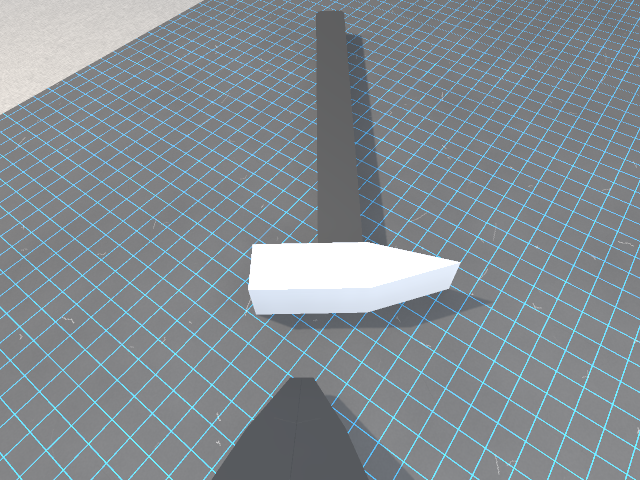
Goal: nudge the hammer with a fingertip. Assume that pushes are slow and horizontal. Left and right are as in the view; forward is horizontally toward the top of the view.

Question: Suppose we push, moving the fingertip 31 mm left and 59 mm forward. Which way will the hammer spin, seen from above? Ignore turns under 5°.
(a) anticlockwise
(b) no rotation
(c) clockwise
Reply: c

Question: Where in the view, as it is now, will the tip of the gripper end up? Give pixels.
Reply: (235, 248)

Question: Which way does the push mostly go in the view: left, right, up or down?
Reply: up

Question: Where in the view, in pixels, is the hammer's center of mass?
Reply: (334, 249)

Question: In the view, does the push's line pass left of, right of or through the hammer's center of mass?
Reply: Left of it
